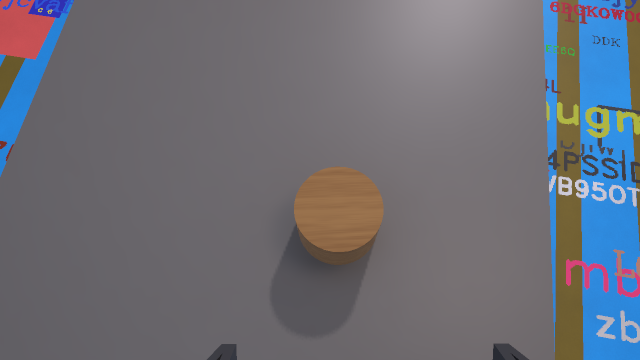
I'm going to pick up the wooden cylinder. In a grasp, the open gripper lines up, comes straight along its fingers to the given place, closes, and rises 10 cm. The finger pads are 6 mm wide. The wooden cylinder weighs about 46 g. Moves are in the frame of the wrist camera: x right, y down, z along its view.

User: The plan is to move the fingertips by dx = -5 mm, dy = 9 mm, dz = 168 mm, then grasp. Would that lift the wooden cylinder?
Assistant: No

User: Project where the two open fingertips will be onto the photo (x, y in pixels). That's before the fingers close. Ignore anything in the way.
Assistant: [277, 267] and [384, 266]

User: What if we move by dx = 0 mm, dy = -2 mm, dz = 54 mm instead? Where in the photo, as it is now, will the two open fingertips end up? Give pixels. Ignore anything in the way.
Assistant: [262, 296] and [439, 296]

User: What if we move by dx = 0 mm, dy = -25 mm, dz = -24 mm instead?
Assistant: [215, 277] and [537, 276]

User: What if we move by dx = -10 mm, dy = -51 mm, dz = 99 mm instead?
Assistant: [251, 167] and [392, 166]

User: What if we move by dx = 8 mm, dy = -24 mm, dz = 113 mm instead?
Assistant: [293, 222] and [425, 221]
